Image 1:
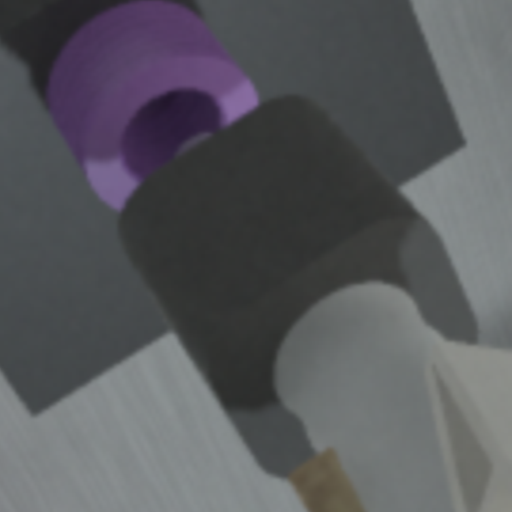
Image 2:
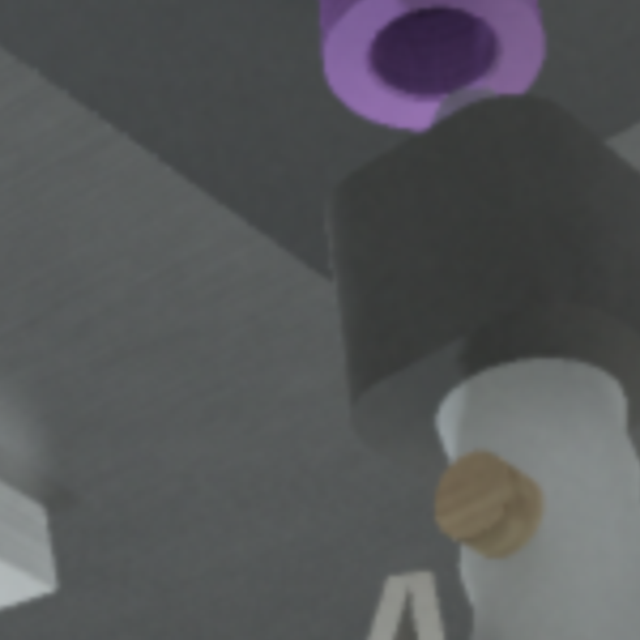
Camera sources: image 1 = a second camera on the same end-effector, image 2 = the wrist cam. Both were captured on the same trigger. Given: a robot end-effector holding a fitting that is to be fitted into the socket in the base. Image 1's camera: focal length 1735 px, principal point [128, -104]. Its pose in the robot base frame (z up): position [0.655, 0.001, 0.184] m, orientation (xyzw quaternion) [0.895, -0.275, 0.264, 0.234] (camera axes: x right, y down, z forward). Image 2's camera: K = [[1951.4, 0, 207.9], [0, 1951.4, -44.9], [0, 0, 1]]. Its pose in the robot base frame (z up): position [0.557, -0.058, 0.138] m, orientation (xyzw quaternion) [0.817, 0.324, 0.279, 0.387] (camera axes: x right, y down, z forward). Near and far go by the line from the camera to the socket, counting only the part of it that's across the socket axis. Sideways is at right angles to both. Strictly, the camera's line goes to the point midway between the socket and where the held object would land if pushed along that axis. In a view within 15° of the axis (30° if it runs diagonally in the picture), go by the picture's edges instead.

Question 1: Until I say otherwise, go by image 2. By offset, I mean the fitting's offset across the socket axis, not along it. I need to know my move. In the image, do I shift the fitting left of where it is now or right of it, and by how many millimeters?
Left of it, 2.9 mm
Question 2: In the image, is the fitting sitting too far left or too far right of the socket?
Right
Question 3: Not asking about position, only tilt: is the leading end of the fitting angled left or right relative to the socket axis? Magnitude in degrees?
2° left
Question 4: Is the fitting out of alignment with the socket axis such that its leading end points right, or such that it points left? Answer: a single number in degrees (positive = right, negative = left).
-2
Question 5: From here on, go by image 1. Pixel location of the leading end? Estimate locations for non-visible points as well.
[200, 158]
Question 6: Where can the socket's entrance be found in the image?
[173, 137]
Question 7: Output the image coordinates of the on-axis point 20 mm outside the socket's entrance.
[247, 242]
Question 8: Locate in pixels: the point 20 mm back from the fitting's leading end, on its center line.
[281, 265]
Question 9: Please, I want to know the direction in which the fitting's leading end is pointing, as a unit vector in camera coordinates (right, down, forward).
[-0.37, -0.41, 0.83]
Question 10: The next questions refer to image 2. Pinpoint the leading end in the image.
[471, 109]
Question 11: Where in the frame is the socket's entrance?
[433, 55]
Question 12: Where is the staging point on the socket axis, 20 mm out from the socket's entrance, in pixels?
[454, 213]
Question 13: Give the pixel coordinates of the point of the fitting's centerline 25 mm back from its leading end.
[513, 325]
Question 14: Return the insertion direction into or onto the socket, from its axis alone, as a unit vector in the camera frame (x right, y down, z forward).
[-0.01, -0.68, 0.73]
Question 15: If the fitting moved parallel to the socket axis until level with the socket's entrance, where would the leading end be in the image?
[462, 46]
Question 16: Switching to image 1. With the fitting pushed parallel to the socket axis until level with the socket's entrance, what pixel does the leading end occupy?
[171, 117]
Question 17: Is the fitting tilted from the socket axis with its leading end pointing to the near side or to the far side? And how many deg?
2° to the far side
